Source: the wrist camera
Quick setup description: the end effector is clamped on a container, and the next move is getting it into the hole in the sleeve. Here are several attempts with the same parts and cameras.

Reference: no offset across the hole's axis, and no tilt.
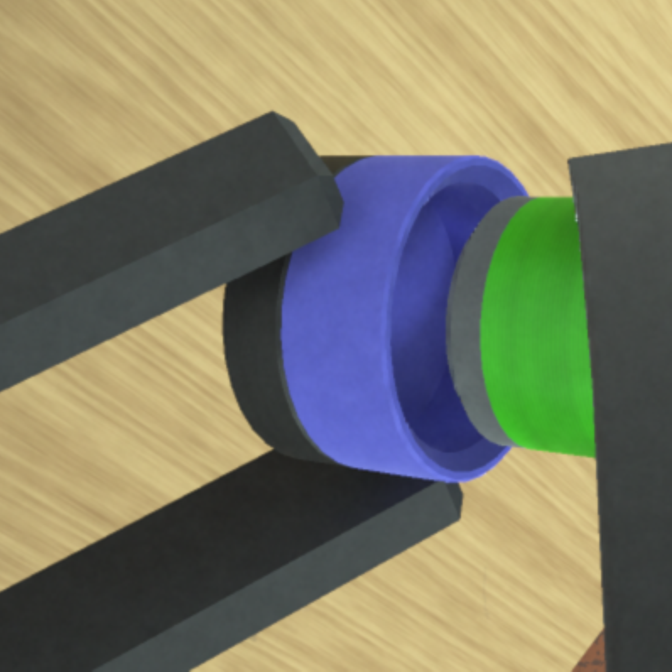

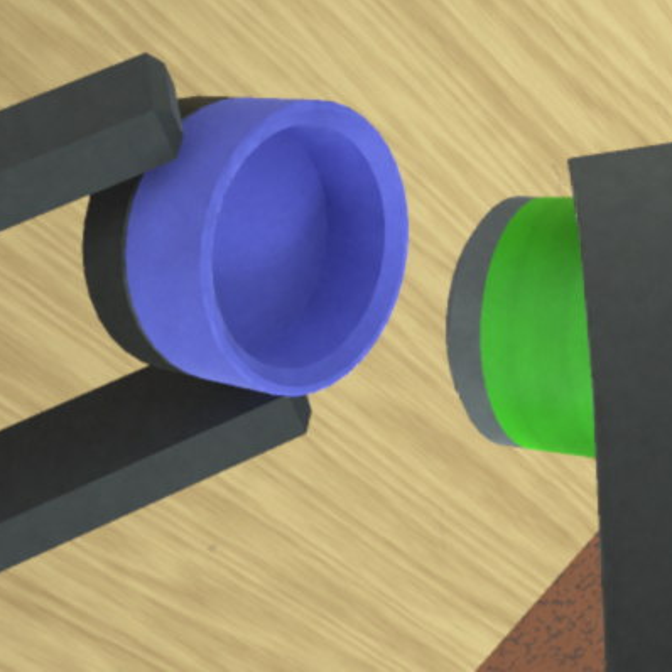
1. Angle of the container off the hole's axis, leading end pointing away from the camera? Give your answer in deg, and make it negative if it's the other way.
-5

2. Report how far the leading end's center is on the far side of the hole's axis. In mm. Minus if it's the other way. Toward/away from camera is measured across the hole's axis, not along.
3.0

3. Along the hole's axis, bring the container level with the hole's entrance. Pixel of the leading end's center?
[324, 290]

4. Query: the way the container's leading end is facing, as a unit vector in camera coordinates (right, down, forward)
[-0.86, 0.04, 0.51]
